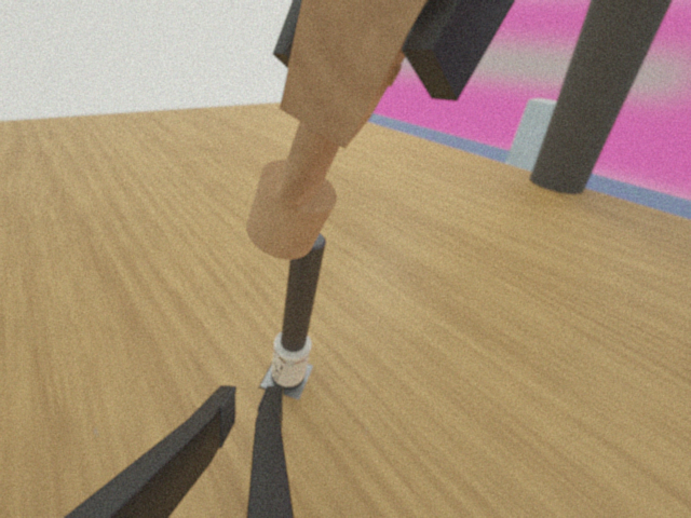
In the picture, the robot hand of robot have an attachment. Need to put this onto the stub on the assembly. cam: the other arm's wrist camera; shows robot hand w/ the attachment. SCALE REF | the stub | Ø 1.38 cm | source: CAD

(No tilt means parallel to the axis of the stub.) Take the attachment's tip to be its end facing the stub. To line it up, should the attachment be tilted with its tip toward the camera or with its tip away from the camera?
Tilt it 10.5° with its tip toward the camera.
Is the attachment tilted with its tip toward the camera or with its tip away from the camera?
It's tilted 10.5° with its tip away from the camera.
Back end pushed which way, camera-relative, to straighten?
Away from the camera.
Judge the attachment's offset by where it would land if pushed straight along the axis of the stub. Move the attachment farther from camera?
Yes
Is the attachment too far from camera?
No
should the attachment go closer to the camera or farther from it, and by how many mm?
farther from the camera, 10 mm
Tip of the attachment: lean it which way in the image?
Right
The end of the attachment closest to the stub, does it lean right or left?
It leans left.
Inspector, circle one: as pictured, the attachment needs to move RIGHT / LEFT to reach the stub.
Right
